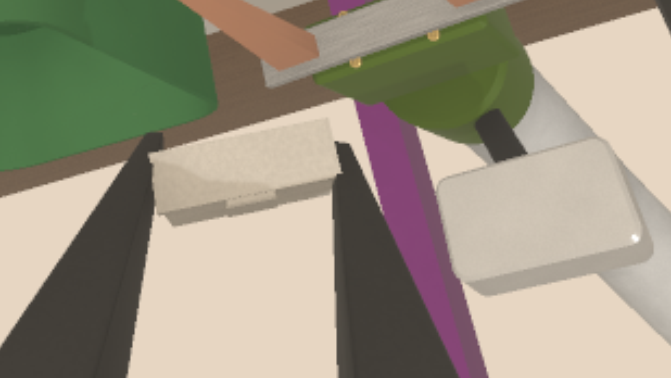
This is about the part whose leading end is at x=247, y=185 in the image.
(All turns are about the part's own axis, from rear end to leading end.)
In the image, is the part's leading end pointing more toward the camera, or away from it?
away
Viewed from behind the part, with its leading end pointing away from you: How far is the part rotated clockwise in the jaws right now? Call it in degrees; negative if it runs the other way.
-14
